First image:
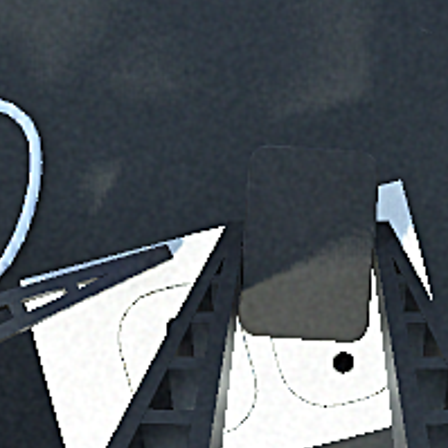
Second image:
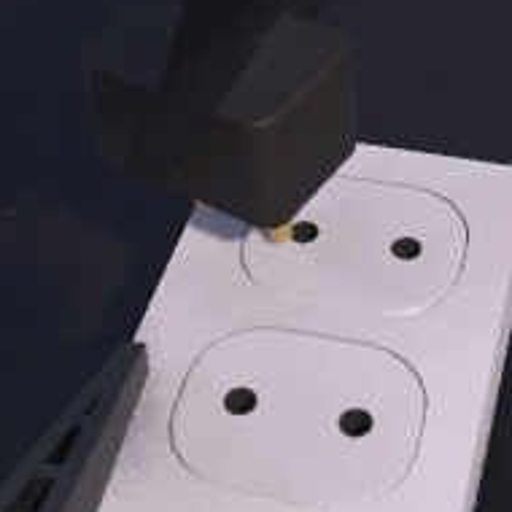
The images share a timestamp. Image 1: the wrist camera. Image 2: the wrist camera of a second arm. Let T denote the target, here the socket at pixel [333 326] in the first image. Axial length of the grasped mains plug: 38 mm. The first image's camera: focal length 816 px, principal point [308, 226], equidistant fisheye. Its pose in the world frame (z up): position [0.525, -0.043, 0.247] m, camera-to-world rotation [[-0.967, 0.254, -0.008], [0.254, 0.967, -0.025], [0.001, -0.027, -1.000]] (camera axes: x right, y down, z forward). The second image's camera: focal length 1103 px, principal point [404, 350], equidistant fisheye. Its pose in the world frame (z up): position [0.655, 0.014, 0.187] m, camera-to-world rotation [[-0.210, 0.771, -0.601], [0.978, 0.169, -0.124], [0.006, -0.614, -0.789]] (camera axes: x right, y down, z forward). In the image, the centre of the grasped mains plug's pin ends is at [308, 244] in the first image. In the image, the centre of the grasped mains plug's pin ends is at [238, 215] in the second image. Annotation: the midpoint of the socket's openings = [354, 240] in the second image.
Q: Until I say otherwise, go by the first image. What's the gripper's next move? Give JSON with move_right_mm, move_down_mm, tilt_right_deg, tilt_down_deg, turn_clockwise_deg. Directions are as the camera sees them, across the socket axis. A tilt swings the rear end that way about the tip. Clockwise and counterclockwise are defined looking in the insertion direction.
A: {"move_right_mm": 6.3, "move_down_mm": 20.5, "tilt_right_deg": 0, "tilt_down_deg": 0, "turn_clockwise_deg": -19}

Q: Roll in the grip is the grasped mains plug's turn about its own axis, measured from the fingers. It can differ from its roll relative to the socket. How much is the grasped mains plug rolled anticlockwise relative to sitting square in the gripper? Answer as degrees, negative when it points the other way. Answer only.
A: -4
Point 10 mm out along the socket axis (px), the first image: [335, 330]
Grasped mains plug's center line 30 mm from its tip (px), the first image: [308, 244]
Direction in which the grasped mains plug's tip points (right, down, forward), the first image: [0.00, 0.03, 1.00]
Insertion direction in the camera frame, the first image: [0.00, 0.03, 1.00]
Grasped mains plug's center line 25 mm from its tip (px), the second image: [222, 109]
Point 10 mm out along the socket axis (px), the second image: [353, 200]
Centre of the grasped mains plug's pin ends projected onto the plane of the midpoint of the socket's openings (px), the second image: [239, 226]
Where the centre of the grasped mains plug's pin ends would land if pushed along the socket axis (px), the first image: [308, 244]
